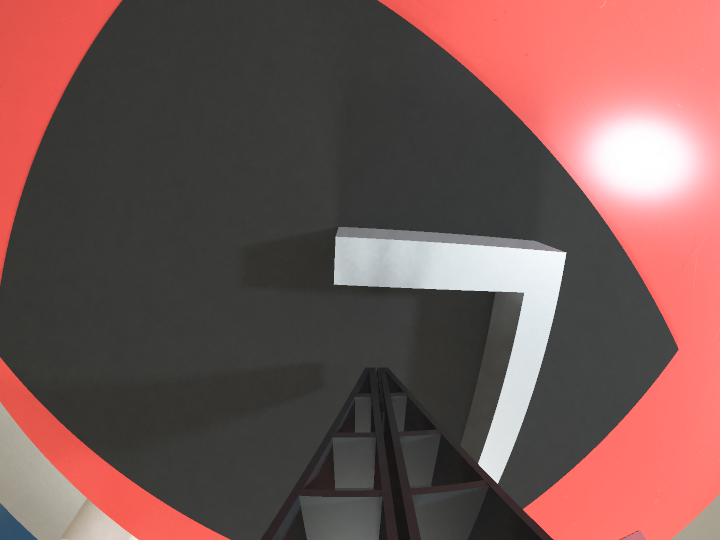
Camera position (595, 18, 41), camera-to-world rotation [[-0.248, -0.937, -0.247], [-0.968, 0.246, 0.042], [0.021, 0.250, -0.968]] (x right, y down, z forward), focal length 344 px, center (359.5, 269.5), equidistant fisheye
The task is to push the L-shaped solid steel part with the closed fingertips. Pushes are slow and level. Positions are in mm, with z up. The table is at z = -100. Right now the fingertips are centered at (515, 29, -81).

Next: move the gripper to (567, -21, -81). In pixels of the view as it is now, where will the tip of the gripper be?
(471, 231)

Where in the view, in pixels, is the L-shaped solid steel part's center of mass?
(483, 341)

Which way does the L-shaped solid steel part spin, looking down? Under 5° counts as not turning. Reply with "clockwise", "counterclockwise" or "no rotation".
clockwise

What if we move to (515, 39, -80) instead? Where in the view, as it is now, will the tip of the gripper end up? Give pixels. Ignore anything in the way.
(353, 388)
